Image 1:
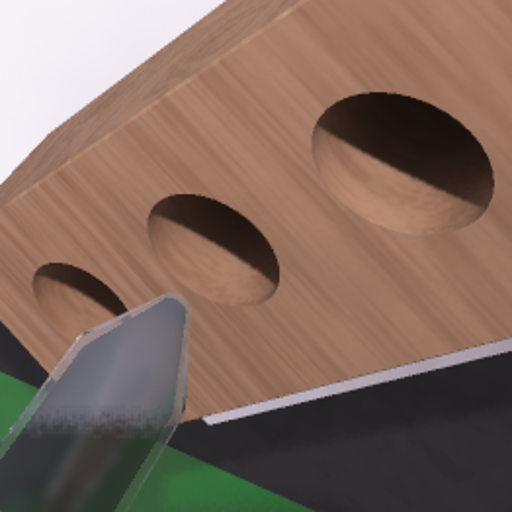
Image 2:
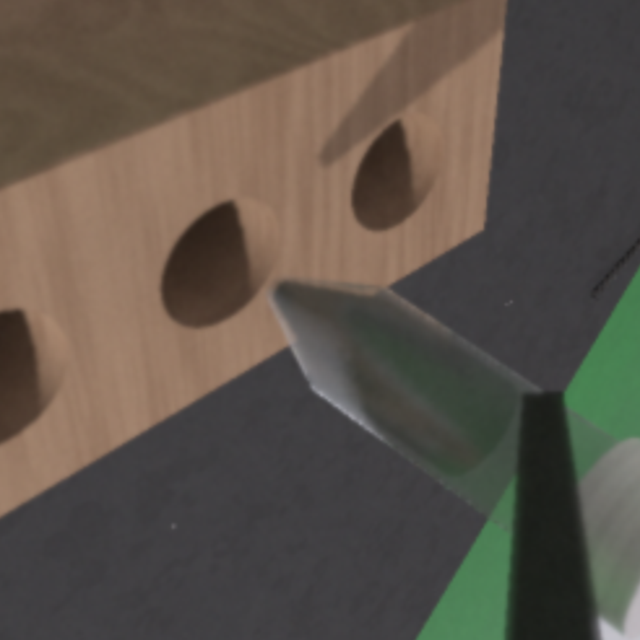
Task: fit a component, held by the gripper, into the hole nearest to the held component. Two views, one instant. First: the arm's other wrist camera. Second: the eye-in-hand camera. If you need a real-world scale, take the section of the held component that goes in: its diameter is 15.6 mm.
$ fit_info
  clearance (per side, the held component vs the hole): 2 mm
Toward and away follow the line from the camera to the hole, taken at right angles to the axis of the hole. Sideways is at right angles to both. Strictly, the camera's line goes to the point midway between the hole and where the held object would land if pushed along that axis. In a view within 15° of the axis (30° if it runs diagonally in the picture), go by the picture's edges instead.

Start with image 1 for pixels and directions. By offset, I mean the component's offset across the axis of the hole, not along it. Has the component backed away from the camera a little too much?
Yes
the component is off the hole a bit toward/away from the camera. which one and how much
away, 1.6 mm
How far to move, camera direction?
1.6 mm toward the camera.
